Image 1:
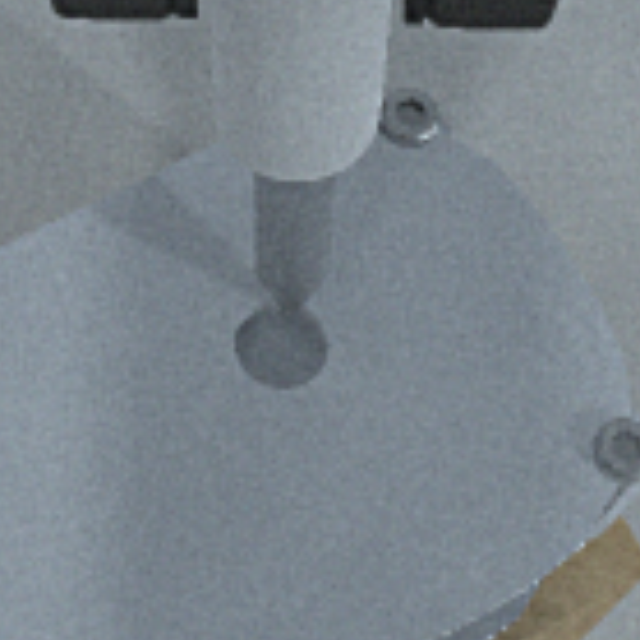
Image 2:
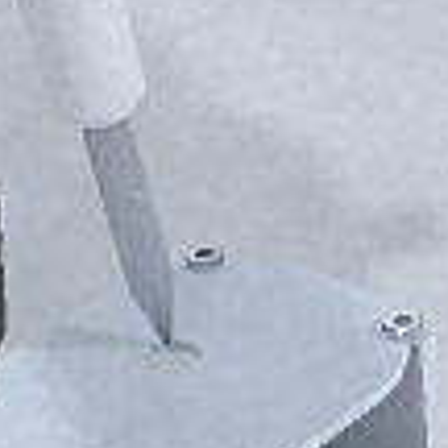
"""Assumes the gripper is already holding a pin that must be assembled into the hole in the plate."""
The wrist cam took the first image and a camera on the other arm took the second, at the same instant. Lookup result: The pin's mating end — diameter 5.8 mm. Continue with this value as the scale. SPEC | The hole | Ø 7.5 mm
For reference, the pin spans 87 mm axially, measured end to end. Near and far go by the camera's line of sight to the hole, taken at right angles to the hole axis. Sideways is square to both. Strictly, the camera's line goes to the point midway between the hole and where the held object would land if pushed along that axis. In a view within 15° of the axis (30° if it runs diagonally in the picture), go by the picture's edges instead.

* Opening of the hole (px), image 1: (281, 344)
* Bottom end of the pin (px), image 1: (290, 311)
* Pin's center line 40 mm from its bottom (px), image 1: (298, 53)
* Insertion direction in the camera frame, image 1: [-0.06, 0.41, 0.91]
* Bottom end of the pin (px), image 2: (168, 344)
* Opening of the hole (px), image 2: (169, 357)
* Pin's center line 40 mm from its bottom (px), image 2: (81, 42)
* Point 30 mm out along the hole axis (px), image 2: (137, 129)
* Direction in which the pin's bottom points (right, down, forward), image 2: [0.20, 0.88, 0.43]
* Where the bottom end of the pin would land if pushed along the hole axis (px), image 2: (169, 345)
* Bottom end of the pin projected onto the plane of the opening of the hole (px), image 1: (290, 312)
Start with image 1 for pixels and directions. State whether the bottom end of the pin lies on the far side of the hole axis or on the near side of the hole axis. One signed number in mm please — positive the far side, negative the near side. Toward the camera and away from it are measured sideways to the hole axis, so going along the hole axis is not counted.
2.8
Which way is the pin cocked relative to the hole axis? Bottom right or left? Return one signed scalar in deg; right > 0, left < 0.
7
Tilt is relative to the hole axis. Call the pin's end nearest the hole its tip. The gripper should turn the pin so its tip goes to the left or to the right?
So the tip goes to the left.
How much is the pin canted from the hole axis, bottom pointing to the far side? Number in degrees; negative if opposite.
0
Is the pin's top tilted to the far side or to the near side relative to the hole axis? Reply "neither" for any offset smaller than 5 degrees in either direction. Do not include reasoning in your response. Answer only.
neither
